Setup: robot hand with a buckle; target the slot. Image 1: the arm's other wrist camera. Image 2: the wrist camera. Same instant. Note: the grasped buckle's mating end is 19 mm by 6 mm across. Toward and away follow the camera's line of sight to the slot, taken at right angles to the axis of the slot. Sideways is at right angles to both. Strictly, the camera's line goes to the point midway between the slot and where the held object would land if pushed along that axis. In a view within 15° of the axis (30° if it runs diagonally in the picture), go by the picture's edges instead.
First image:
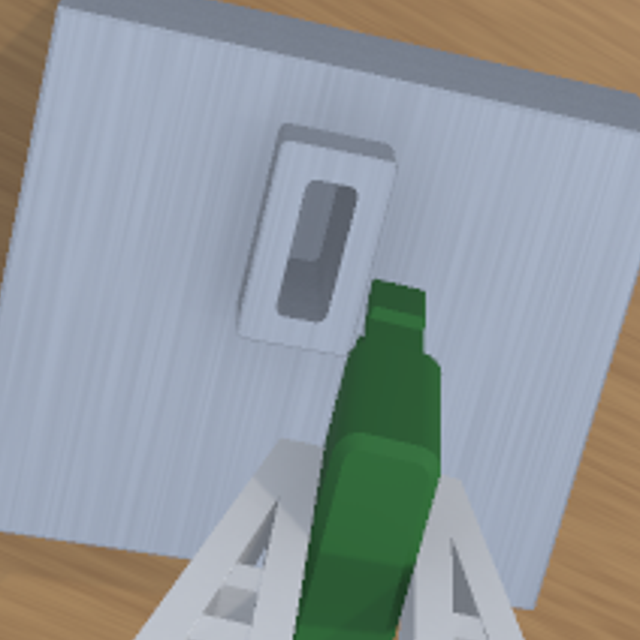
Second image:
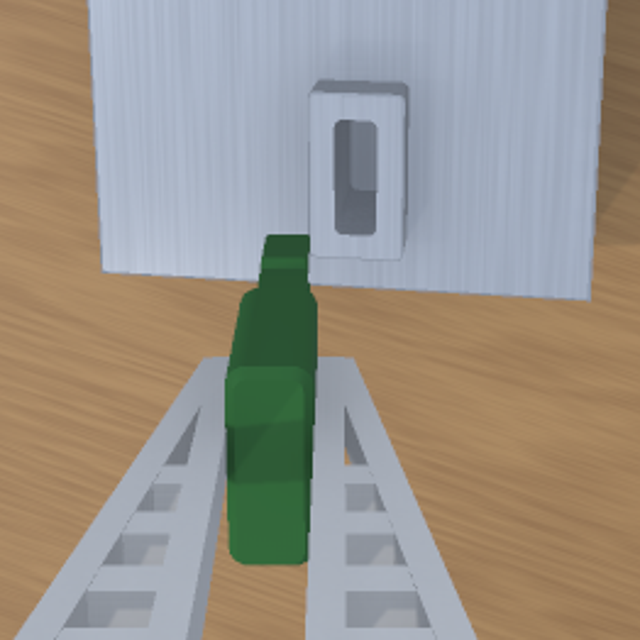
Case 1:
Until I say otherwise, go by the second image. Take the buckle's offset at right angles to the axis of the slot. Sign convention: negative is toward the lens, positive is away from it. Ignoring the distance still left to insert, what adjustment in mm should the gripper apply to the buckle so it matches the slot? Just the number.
-5

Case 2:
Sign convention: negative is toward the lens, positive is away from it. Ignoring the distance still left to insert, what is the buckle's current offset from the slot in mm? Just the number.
5

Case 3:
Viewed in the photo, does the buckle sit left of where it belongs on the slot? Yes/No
Yes

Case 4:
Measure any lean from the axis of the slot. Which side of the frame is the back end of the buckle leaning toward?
Right

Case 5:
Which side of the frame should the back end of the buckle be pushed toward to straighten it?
Left
